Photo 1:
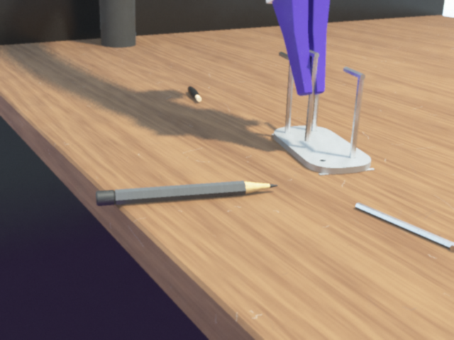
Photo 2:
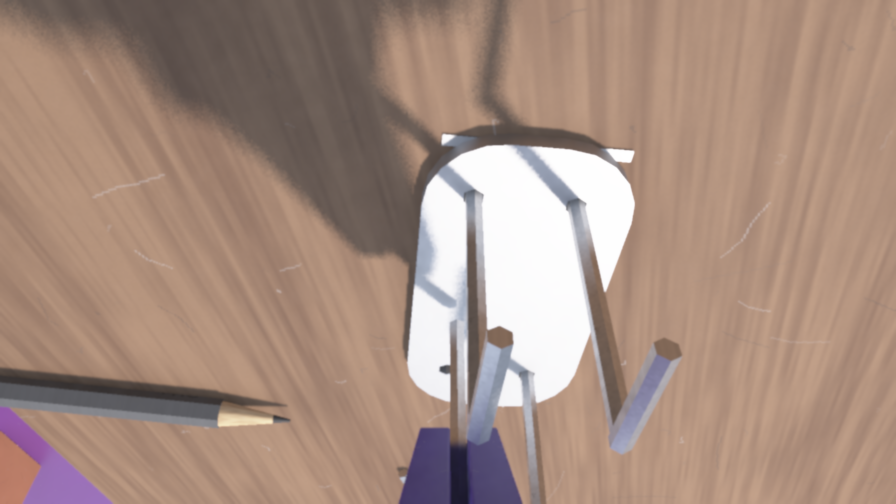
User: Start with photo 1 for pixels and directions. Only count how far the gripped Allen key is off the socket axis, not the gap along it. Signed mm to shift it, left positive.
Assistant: -13 mm
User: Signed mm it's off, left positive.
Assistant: 13 mm
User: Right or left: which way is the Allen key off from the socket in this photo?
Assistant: It's off to the left.
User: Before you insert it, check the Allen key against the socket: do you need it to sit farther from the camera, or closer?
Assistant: Closer
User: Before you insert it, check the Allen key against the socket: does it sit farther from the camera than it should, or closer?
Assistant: Farther
